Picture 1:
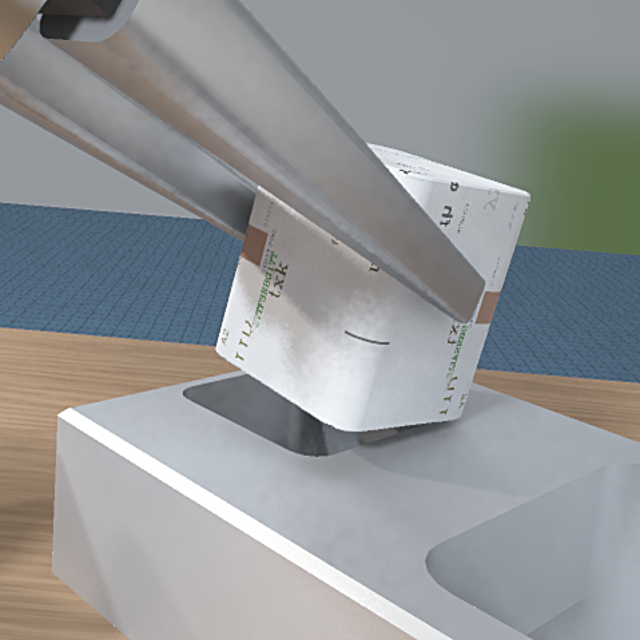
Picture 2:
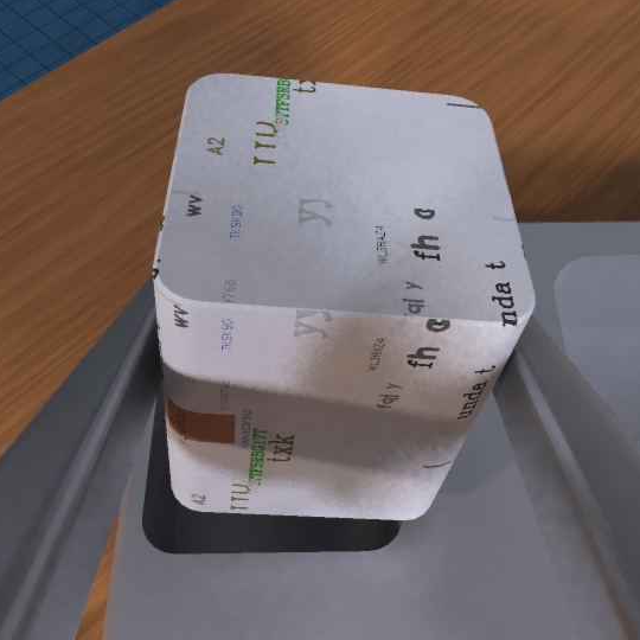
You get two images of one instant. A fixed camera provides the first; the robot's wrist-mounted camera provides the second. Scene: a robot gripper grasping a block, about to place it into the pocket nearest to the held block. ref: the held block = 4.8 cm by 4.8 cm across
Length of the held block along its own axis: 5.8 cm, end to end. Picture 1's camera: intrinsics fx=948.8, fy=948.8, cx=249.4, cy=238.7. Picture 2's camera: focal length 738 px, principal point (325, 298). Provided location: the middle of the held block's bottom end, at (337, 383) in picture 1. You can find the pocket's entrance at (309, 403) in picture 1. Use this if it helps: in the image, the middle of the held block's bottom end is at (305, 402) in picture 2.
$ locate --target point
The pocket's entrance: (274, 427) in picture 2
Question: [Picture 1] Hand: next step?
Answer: Swing the block's top 10° left, pivoting on its lower end. Move the block 0.0063 m left and 0.0025 m to the far side. Then push it straight in.
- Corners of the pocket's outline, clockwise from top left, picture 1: (171, 391), (308, 359), (450, 416), (311, 461)
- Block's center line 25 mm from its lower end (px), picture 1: (364, 288)
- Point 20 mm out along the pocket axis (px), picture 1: (316, 327)
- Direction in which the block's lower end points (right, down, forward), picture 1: [-0.25, 0.95, 0.19]
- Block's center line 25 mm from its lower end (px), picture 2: (319, 324)
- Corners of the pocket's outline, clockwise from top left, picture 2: (165, 324), (389, 321), (405, 550), (137, 554)
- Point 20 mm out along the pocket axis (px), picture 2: (268, 384)
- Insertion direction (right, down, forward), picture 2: [0.00, 0.54, 0.84]
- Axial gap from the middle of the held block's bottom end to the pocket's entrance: 0.0070 m
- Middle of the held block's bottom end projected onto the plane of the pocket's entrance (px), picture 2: (305, 416)
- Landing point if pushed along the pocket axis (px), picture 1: (334, 409)
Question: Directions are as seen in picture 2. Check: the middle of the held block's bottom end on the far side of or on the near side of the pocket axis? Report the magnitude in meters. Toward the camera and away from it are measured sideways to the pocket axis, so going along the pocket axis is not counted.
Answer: 0.0017 m to the far side
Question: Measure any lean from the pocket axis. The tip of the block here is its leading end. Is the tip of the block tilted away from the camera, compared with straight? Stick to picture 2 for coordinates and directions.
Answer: No
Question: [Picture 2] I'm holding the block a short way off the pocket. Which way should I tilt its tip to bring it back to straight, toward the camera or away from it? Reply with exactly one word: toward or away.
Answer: away
